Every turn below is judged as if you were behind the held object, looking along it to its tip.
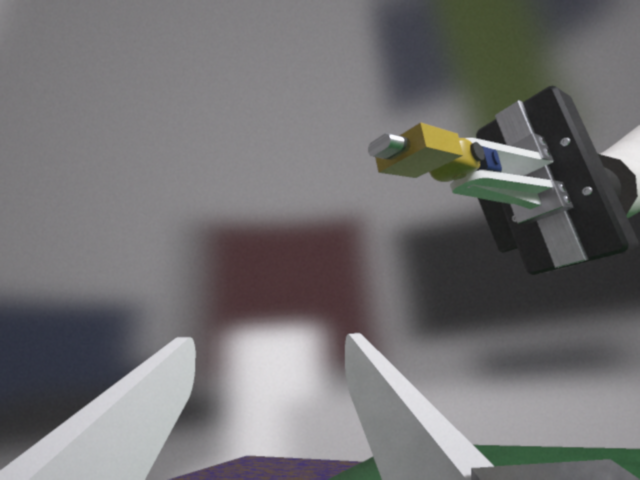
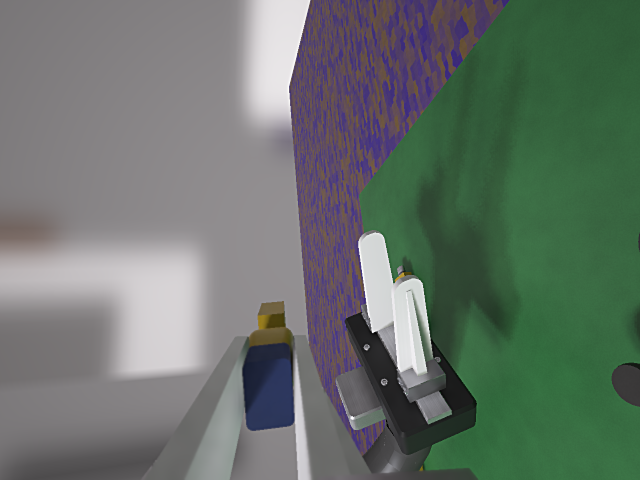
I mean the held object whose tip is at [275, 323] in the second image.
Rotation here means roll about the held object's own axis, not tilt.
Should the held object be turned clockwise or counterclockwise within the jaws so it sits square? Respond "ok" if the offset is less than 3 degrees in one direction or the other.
clockwise
